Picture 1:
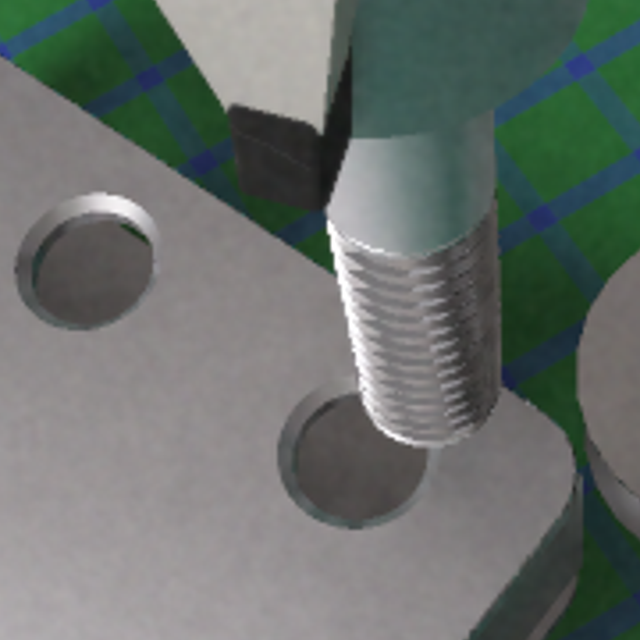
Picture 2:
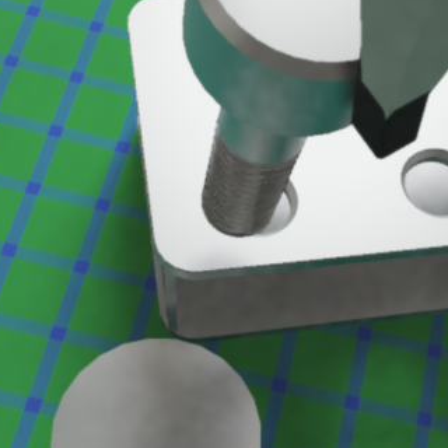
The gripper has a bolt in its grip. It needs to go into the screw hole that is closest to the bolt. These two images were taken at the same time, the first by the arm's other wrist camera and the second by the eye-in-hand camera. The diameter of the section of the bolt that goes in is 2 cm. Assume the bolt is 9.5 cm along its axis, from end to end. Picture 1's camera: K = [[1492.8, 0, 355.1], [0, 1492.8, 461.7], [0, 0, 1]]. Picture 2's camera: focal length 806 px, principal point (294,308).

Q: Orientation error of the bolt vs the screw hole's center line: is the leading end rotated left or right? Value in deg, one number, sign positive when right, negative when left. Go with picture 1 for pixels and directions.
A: -4
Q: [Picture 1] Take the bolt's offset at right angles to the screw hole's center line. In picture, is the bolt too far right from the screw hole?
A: Yes
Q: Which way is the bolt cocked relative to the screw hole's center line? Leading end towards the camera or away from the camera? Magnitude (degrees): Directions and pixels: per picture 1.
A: Towards, 7°
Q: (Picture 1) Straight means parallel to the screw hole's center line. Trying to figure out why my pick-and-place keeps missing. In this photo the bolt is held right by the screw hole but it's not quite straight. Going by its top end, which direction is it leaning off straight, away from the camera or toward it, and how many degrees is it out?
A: Away from the camera, 7°
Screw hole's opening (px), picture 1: (358,450)
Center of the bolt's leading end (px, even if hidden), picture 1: (430,387)
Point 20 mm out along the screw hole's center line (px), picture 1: (338,399)
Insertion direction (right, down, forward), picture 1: [0.14, 0.34, 0.93]
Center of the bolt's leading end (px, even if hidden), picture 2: (237,204)
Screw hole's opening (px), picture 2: (256,199)
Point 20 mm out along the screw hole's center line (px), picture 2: (262,161)
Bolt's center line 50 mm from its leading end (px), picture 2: (268,109)
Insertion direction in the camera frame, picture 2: [-0.12, 0.38, 0.92]
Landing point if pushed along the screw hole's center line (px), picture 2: (234,232)
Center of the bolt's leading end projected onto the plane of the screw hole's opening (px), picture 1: (440,429)
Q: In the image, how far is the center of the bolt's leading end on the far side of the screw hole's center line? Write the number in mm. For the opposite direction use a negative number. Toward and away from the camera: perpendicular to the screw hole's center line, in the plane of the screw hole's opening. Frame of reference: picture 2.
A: -11.5
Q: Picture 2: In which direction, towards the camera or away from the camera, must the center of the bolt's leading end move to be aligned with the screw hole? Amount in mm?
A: Away, 11.5 mm
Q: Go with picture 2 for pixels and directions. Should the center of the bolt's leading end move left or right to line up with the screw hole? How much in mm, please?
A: Right, 5.0 mm
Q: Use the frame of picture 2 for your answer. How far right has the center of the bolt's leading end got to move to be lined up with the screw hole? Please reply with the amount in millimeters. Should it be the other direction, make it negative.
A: 5.0
